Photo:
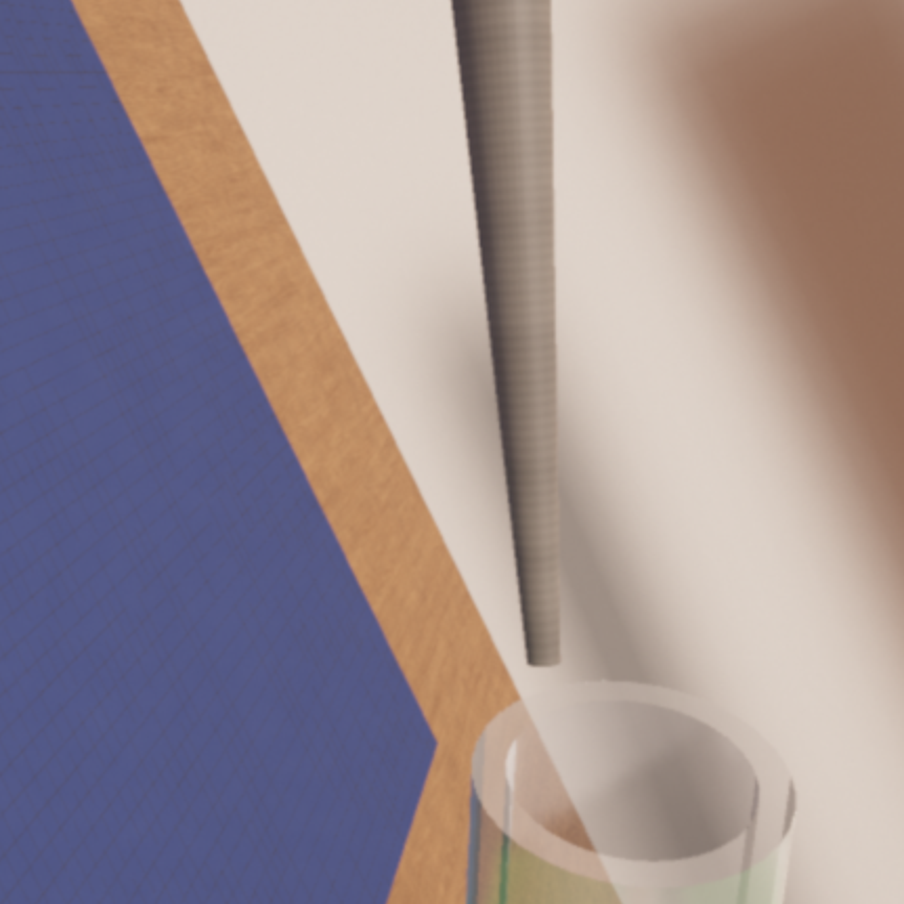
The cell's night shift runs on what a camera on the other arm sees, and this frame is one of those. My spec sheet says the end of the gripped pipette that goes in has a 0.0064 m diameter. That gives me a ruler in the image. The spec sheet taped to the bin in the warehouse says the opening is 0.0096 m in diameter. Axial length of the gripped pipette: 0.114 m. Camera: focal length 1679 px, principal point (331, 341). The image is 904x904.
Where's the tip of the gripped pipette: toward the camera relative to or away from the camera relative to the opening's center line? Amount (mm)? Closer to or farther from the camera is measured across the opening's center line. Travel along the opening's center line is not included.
0 mm

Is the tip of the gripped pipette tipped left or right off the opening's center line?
right

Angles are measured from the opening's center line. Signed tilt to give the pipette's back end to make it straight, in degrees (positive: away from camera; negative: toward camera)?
-18°

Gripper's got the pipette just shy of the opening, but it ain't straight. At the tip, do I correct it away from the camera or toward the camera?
Away

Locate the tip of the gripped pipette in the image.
(543, 662)

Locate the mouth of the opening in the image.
(631, 775)

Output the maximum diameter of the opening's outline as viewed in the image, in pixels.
255

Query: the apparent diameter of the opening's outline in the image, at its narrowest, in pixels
157

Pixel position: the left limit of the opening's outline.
(506, 760)

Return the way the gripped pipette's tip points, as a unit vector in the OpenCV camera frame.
[0.07, 0.99, 0.09]

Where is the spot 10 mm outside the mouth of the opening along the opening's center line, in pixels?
(652, 550)

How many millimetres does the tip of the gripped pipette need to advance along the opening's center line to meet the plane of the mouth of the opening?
4 mm

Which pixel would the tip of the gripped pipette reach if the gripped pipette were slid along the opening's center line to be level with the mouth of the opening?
(537, 758)
